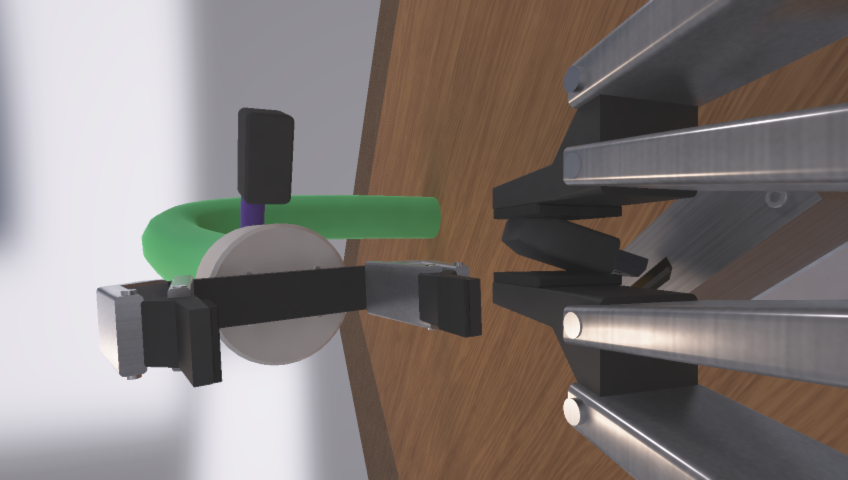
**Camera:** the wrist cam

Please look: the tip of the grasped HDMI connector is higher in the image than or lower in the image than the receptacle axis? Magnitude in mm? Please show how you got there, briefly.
Tip at (629, 268), receptacle at (651, 280)
Gap along the axis ≈ 8.2 mm
Pushed straight in, it lands at (655, 267)
Its miss has a component of 13.3 px toward the top of the picture
Scale that way ≈ 3.98 px/mm
Offset = 13.3 / 3.98 = 3.3 mm
Answer: 3.3 mm higher
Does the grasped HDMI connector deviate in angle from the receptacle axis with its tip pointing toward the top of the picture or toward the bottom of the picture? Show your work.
Tip at (629, 268)
30 mm back along its center line: (517, 230)
If it were straight, that would be at (522, 270)
The difference has a component of 40.4 px toward the top of the picture
At about 4.32 px/mm, that's 40.4 / 4.32 = 9.4 mm
Its rear end leans asin(9.4 / 30) = 18° that way, so its tip points toward the bottom of the picture
Answer: Down
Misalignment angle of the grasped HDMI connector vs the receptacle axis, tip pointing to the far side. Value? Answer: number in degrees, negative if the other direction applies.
-9
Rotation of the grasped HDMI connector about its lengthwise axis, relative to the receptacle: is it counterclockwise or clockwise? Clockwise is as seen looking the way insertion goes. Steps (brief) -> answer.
Across its tip, its midline runs from (626, 276) to (631, 259)
Matched to the receptacle, that would run from (630, 275) to (628, 260)
So it's rolled about 35° clockwise
Answer: Clockwise
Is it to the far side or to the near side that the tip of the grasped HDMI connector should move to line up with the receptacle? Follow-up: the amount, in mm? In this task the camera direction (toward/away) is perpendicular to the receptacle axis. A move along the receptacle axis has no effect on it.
1.5 mm to the far side
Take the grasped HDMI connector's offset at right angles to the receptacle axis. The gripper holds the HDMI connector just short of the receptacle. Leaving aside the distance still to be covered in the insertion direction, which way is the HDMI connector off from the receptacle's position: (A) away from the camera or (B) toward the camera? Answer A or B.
B
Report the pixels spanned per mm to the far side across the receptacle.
3.1
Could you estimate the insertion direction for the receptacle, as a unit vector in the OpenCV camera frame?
[0.94, 0.00, 0.33]
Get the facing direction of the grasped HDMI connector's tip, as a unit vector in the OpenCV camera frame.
[0.94, 0.30, 0.14]
